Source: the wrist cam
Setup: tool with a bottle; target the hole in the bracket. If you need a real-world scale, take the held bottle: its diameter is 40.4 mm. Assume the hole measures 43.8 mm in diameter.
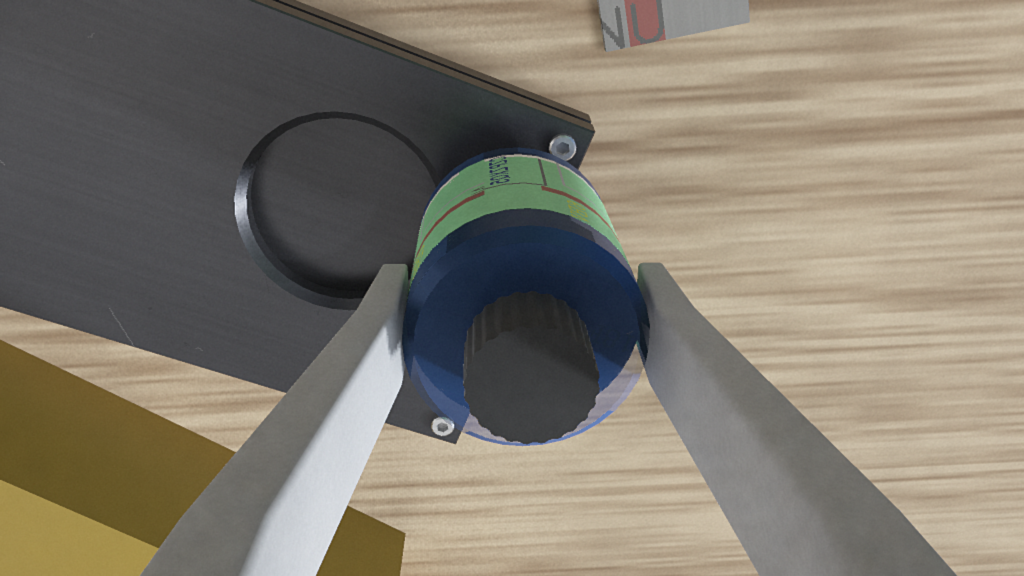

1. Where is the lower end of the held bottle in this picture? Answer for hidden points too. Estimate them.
(514, 236)
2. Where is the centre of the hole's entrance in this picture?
(342, 216)
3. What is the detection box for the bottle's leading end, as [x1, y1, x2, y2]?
[430, 154, 598, 312]
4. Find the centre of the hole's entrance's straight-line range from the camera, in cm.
19.2 cm
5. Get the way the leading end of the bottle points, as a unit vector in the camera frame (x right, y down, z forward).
[-0.04, -0.41, 0.91]
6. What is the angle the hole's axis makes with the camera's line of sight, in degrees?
24°
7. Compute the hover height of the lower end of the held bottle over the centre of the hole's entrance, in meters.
0.0093 m
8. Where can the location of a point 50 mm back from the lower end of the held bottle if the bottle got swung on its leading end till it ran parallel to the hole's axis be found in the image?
(520, 358)
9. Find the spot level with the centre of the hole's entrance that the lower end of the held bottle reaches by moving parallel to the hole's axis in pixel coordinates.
(513, 220)
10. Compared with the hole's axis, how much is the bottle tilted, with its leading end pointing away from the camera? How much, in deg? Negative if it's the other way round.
+3
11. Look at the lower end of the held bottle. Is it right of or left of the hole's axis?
right
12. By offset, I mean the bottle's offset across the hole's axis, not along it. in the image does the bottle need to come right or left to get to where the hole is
left
